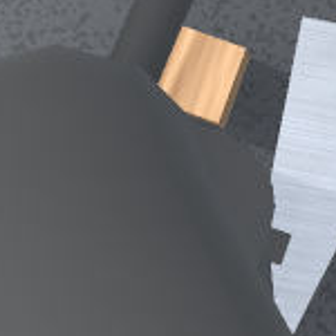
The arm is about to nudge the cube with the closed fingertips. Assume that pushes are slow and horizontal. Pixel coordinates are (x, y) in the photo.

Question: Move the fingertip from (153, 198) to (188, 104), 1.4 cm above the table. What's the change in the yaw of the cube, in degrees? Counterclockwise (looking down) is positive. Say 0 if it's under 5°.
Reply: 0

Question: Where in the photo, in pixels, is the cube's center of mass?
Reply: (198, 76)
